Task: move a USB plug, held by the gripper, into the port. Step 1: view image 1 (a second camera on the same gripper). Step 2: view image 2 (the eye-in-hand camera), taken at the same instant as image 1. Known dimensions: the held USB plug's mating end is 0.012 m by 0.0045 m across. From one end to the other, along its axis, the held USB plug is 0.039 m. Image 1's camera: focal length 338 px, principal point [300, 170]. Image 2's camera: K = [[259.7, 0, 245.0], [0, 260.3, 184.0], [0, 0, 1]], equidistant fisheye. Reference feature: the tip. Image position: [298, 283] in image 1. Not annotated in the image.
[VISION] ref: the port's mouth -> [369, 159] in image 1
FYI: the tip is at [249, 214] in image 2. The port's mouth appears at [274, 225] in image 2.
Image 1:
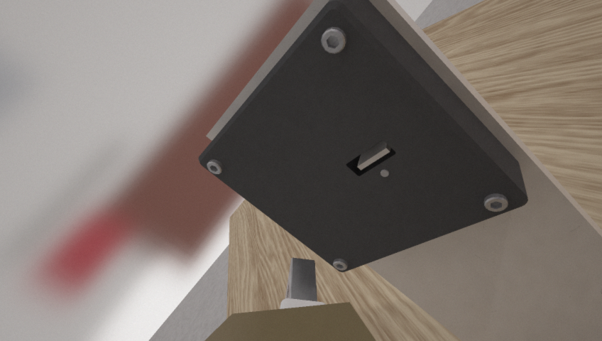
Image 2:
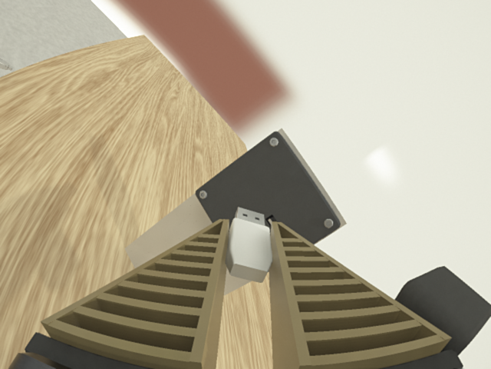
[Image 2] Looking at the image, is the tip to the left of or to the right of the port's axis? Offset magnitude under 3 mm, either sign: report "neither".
left

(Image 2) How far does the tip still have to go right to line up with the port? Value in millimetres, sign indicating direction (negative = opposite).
4.7

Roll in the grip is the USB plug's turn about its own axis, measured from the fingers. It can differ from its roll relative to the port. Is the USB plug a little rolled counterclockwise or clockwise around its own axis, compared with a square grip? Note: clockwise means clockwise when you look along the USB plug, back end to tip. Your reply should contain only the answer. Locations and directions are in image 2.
clockwise
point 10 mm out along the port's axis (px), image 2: [270, 228]
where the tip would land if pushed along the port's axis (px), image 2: [266, 208]
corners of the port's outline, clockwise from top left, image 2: [265, 218], [272, 214], [284, 232], [277, 237]
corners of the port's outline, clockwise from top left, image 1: [345, 164], [382, 139], [396, 153], [358, 176]
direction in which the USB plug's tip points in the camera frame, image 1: [0.00, -0.36, 0.93]

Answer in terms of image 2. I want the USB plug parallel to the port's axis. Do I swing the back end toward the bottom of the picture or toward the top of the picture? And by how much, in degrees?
22 degrees up

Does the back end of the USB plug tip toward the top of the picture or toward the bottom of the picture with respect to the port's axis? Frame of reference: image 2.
down

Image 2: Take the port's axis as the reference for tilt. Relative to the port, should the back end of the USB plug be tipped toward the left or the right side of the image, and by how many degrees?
Toward the left side, 15 degrees

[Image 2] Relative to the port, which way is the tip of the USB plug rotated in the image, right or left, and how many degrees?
Left, 15 degrees
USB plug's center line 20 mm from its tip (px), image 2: [249, 240]

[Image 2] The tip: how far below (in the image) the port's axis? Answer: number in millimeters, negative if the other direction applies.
-9.4

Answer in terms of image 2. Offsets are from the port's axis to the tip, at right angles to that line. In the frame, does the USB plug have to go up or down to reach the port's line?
It has to go down in the frame.
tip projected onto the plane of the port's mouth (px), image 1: [336, 174]

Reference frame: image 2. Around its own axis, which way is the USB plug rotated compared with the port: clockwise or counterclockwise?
counterclockwise

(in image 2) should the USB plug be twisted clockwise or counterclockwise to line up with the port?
clockwise
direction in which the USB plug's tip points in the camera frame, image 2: [0.02, -0.37, 0.93]
